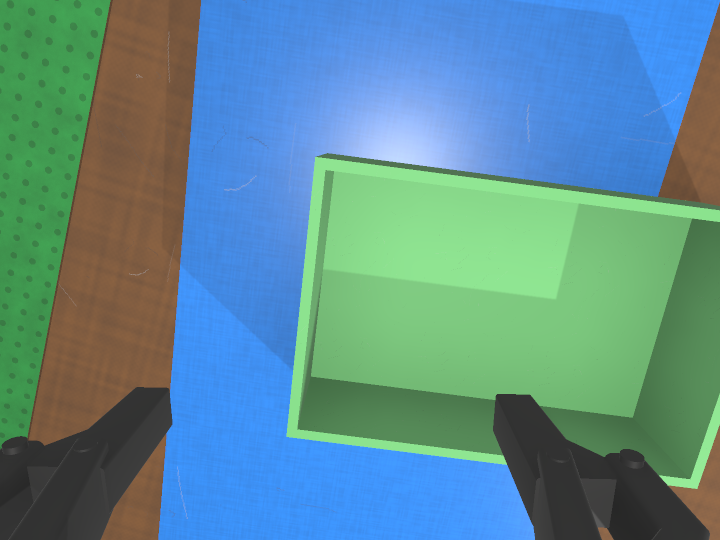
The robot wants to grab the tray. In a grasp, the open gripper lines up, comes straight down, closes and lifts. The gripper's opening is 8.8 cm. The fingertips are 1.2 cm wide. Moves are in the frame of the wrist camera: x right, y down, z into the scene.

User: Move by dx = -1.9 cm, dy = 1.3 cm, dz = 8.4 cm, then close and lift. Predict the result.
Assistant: It's held firmly, and lifts cleanly.
